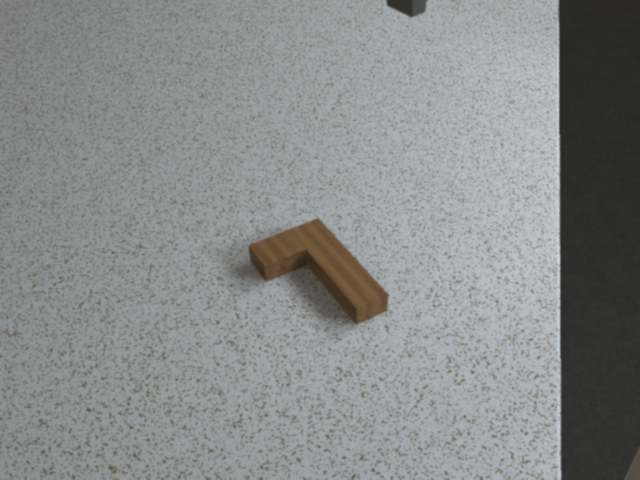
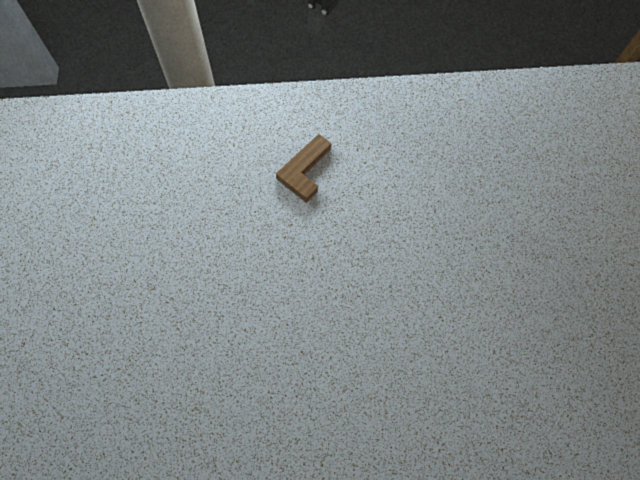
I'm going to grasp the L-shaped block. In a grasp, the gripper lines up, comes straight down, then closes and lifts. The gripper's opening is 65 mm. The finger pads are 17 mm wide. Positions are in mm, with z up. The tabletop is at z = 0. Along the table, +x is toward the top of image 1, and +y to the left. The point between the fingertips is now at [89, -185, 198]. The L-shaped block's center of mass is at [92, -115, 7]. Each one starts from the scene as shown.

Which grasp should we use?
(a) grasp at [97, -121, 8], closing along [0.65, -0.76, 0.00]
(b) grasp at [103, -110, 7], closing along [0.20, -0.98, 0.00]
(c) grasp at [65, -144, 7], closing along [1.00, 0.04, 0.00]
(a)
